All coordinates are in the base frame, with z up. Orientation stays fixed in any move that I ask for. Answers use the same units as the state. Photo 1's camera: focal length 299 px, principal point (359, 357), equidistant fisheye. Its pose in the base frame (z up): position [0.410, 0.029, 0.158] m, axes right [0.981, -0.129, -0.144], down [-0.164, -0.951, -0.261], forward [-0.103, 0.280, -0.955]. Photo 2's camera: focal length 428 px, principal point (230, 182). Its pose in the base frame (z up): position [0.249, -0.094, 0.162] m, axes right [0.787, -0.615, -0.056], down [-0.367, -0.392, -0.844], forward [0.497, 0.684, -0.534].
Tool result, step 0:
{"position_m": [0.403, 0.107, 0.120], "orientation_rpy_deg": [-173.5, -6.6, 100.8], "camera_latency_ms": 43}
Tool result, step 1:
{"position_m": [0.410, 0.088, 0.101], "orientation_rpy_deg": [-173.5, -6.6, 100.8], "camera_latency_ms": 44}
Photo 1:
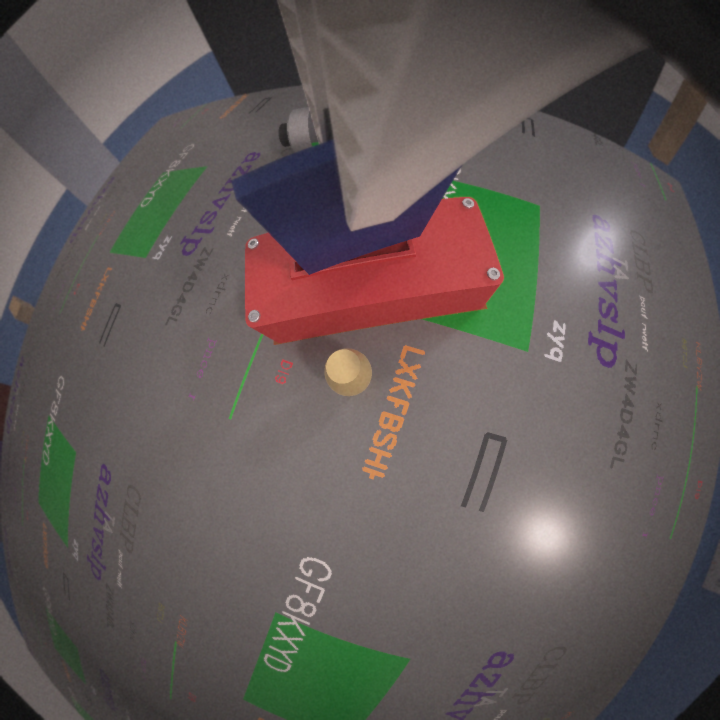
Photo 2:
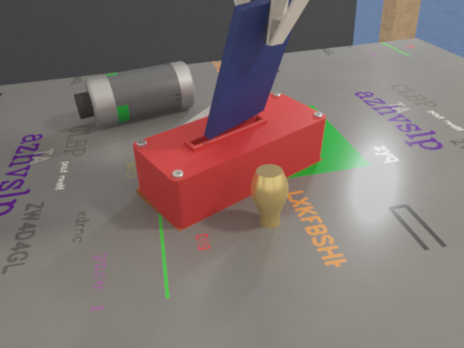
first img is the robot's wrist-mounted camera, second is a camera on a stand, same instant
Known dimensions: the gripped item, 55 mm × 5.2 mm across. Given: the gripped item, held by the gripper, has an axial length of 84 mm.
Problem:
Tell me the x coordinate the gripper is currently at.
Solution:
0.410 m
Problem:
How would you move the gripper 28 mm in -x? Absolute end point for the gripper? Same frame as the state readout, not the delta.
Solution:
[0.382, 0.088, 0.101]
